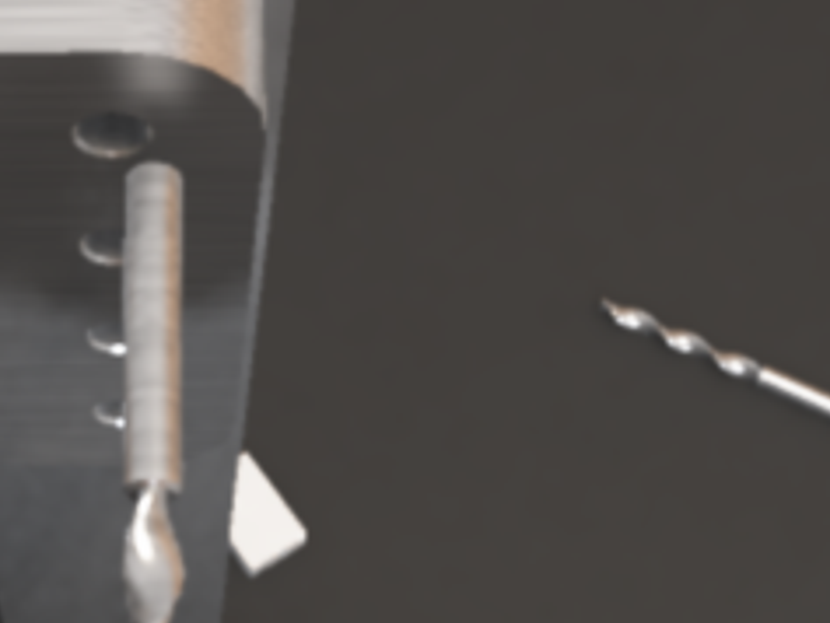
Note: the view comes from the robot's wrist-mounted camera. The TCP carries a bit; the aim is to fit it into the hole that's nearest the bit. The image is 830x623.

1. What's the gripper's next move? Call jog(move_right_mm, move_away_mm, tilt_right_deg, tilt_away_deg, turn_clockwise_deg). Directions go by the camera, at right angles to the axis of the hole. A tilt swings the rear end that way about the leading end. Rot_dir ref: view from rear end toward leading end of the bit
jog(-2.9, -0.4, 0, 0, 0)
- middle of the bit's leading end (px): (153, 174)
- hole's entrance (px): (112, 135)
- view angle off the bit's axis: 58 deg
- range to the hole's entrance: 12.4 cm
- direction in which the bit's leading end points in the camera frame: [0.03, -0.90, 0.44]
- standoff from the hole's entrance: 3.0 mm
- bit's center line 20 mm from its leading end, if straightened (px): (152, 435)
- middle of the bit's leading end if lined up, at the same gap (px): (111, 171)
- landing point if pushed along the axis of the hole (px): (153, 138)
